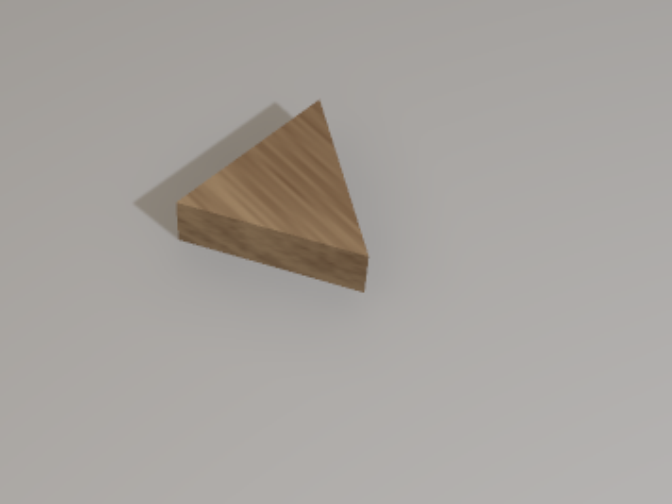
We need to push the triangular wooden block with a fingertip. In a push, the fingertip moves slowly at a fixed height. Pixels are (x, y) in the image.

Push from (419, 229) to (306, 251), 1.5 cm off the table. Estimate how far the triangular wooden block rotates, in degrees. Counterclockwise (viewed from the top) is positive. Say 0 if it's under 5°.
-44
